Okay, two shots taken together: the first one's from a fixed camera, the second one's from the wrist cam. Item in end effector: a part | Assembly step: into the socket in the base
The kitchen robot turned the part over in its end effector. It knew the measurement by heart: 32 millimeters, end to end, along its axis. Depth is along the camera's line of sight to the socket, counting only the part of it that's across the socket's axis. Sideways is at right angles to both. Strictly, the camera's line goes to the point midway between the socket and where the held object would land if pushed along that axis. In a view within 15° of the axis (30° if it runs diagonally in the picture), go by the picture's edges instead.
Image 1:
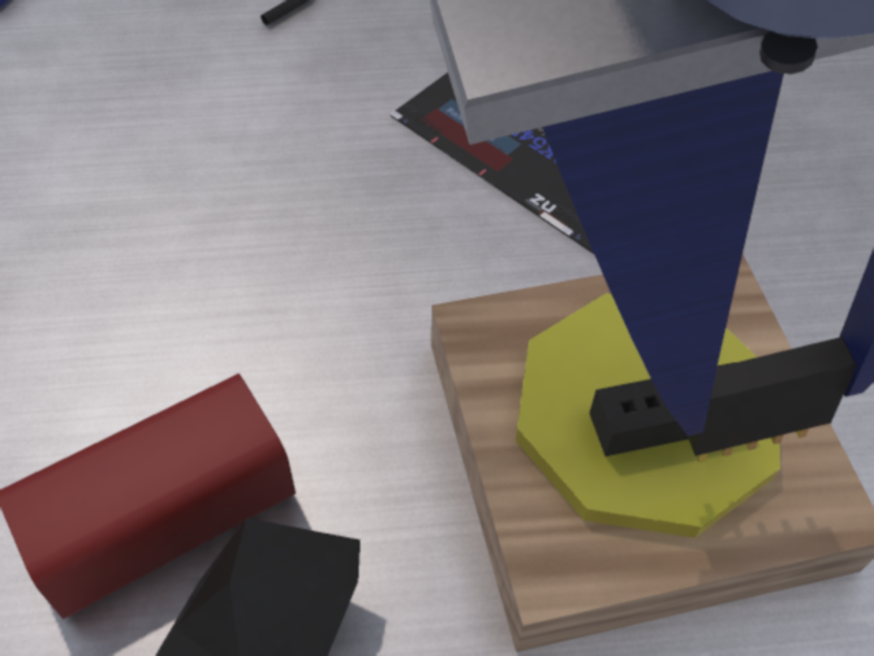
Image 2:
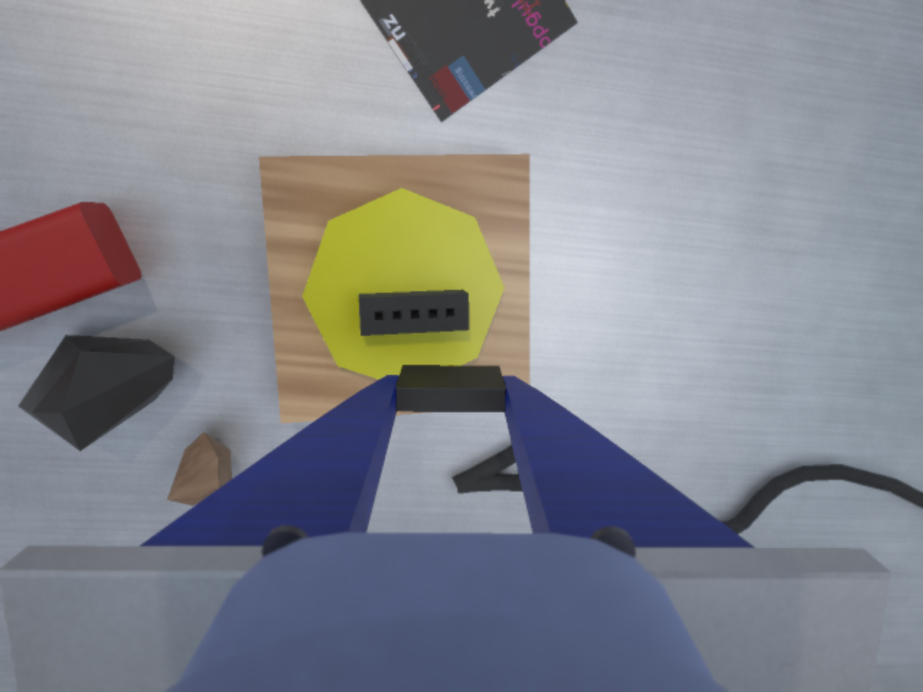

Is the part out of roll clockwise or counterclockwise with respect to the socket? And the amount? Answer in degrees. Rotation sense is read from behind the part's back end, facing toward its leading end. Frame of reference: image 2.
2° clockwise
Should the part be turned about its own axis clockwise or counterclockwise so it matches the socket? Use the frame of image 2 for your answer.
counterclockwise
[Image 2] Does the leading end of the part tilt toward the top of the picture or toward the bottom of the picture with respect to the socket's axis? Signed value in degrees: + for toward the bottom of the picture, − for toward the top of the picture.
-1
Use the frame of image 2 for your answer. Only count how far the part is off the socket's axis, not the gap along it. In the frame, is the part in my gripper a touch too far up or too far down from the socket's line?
down
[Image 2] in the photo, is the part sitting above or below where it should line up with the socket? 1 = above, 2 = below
2
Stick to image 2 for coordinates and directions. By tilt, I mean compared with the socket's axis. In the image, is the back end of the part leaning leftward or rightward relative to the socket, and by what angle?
Leftward, 9°
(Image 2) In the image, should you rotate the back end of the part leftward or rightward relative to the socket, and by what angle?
Rightward, 9°
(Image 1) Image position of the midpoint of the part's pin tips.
(750, 446)
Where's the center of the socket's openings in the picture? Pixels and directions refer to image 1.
(675, 397)
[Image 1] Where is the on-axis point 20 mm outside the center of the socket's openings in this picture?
(697, 343)
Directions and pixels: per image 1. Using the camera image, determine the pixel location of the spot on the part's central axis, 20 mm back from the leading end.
(765, 399)
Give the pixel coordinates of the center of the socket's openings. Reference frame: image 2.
(415, 314)
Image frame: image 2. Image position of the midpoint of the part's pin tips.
(450, 367)
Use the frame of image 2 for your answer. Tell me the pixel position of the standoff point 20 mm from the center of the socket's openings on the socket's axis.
(423, 326)
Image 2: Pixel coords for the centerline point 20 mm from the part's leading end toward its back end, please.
(450, 387)
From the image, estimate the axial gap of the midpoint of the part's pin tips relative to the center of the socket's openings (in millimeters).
3
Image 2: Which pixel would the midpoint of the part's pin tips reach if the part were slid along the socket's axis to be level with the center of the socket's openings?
(449, 365)
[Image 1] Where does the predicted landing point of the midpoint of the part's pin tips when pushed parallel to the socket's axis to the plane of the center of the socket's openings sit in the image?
(746, 453)
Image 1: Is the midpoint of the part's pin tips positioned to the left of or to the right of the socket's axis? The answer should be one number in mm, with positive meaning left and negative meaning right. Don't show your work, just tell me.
-17
